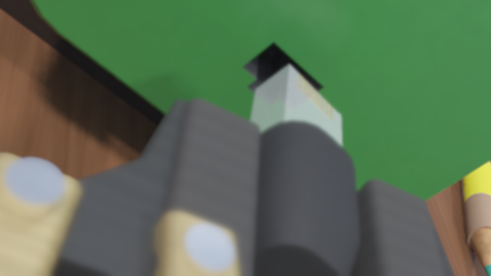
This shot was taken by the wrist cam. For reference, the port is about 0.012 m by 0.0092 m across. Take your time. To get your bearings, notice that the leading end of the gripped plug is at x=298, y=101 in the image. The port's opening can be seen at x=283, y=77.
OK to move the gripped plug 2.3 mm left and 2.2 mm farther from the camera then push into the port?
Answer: No. Tilt the gripped plug's rear end 3° right and 3° farther from the camera, pivoting on its tip. Then make that move, and push it straight in.
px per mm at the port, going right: 6.2
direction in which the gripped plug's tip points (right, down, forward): [0.03, -0.49, 0.87]
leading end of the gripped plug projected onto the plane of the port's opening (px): x=298, y=65
